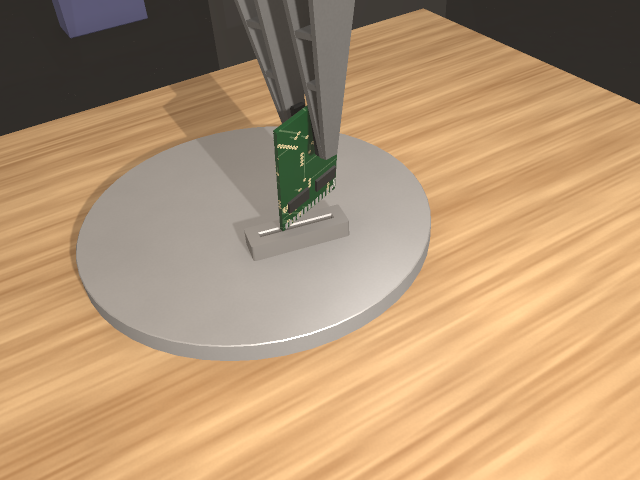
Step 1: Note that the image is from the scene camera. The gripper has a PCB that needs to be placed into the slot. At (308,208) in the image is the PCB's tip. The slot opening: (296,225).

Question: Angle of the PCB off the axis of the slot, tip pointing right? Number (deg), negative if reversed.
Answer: -3

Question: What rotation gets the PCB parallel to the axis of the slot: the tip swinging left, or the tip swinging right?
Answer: Right

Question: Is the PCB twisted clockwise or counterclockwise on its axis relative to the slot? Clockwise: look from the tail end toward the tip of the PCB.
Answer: Counterclockwise

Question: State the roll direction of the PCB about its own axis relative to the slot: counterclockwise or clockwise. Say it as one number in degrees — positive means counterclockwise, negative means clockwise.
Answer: 25

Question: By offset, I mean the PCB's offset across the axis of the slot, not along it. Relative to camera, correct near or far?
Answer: Near

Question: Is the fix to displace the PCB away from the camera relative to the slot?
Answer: No

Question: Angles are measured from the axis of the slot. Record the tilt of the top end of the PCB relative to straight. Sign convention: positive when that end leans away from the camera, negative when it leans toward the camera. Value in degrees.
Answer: -20°

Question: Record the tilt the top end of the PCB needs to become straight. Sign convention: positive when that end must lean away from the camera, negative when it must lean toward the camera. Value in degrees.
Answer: 20°

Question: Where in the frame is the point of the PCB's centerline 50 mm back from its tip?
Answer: (307,122)

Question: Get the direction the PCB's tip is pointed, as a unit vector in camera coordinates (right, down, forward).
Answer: [-0.02, 0.50, 0.87]

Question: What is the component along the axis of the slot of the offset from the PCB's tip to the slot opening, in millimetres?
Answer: 2.9 mm

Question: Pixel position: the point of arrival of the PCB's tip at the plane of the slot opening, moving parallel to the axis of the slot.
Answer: (308,214)
